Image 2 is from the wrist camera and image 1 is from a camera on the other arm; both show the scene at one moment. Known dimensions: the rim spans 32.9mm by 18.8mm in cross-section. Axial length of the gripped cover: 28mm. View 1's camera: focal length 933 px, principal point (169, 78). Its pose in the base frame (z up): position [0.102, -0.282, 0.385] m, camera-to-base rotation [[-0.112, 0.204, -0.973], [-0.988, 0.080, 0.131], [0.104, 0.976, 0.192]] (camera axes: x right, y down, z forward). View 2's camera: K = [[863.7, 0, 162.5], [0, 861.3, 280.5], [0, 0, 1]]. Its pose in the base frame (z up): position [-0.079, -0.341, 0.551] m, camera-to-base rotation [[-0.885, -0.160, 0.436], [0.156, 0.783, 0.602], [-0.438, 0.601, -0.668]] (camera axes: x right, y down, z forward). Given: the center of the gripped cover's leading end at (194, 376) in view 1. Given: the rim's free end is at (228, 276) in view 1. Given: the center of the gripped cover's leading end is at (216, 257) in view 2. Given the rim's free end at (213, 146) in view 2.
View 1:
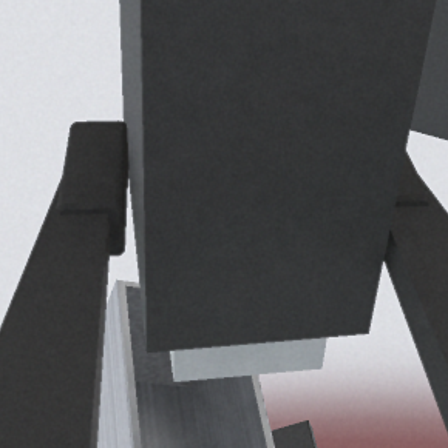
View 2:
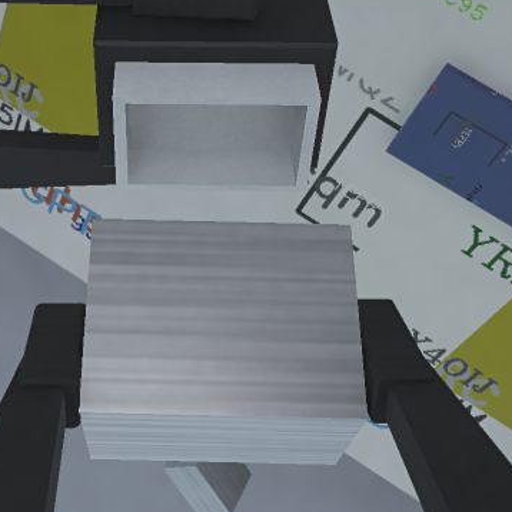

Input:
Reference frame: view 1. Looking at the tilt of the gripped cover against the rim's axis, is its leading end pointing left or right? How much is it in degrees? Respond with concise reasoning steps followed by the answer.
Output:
Leading end at (194, 376)
10 mm back along its center line: (174, 415)
If it were straight, that would be at (193, 414)
The difference has a component of 18.2 px left
At about 6.29 px/mm, that's 18.2 / 6.29 = 2.9 mm
Its tail end leans asin(2.9 / 10) = 17° that way, so its leading end points right
Final answer: right, 17 degrees
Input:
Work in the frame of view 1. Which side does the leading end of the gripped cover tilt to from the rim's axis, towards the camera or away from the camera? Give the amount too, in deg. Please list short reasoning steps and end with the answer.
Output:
Leading end at (194, 376)
10 mm back along its center line: (174, 415)
If it were straight, that would be at (193, 414)
The difference has a component of 3.6 px towards the camera
At about 5.53 px/mm, that's 3.6 / 5.53 = 0.7 mm
Its tail end leans asin(0.7 / 10) = 4° that way, so its leading end points away from the camera
Final answer: away, 4 degrees
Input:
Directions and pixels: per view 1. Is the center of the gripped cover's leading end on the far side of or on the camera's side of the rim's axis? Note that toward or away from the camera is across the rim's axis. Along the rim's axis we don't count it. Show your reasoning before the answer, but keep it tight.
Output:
View 1: leading end at (194, 376), rim at (228, 276)
View 2: leading end at (216, 257), rim at (213, 146)
Let g be the gap along the axis, d the offset away from view 1's camera, and s the offset to the right in view 1
s ≈ -4.3 mm
In view 1 it looks 15.3 mm out along the axis: 0.67 g - 0.74 d - 0.02 s = 15.3
In view 2 it looks -0.5 mm across the axis (right is positive): 1.0 d - 0.09 s = -0.5
Solving: g = 21.7 mm, d = -0.9 mm
Final answer: camera's side
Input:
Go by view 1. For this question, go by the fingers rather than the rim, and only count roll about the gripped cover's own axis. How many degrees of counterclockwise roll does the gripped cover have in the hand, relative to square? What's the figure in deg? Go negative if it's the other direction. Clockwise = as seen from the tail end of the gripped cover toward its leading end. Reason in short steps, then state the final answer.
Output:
Across its leading end, its midline runs from (124, 368) to (261, 382)
Square in the fingers, that would run from (124, 368) to (261, 382)
So it's rolled about 0°
Final answer: 0
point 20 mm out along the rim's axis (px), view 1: (222, 365)
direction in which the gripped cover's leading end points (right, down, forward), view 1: [0.30, -0.80, -0.53]
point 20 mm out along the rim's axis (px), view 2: (218, 228)
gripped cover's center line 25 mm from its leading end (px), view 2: (217, 416)
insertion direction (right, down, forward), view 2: [0.01, -0.72, 0.69]
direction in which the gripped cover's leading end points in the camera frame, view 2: [0.02, -0.89, 0.45]
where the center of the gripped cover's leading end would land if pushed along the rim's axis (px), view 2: (212, 167)
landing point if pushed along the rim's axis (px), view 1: (197, 279)
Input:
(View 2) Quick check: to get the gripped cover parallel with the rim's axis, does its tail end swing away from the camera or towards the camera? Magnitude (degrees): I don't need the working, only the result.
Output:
towards, 17 degrees
